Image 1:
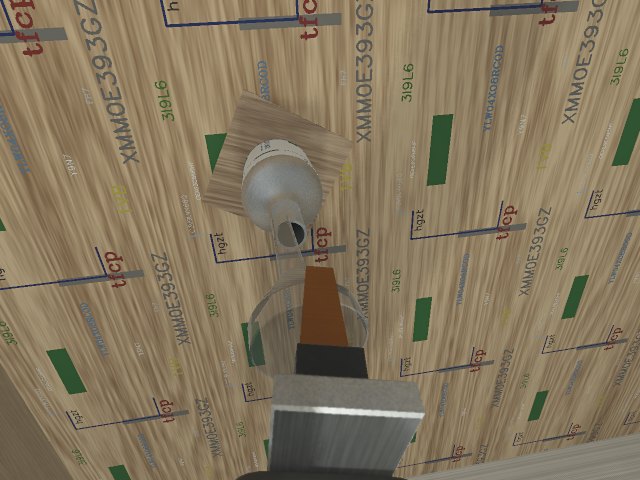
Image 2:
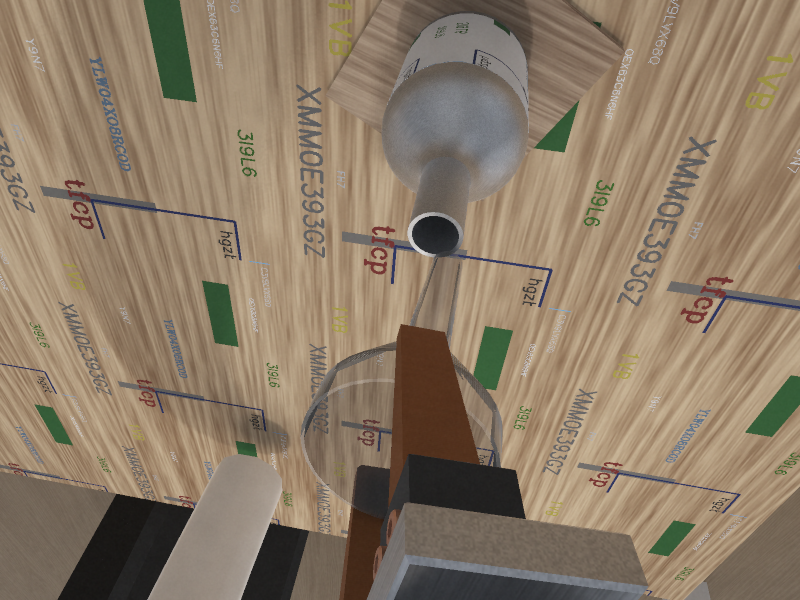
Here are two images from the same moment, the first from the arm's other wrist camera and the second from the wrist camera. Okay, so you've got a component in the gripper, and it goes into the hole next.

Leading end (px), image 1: [279, 219]
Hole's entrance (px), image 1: [291, 235]
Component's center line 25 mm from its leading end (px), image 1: [286, 246]
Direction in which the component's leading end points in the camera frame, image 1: [-0.20, -0.58, 0.79]
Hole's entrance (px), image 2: [435, 235]
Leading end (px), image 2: [447, 264]
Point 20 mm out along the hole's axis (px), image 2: [427, 275]
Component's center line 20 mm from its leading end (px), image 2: [439, 296]
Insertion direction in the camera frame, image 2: [0.16, -0.65, 0.74]
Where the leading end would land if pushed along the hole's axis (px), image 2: [447, 262]
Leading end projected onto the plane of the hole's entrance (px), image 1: [279, 219]
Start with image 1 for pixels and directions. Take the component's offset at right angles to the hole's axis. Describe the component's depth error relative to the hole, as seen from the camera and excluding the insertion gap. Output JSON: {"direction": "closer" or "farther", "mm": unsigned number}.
{"direction": "closer", "mm": 10.8}
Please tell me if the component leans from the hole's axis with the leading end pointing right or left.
Left
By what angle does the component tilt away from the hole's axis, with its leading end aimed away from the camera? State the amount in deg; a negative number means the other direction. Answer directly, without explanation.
-9.8
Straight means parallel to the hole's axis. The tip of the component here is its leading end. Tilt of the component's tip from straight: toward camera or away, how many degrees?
Toward, 9.8°
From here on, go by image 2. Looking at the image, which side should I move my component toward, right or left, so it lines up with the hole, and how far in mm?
Left, 5.5 mm
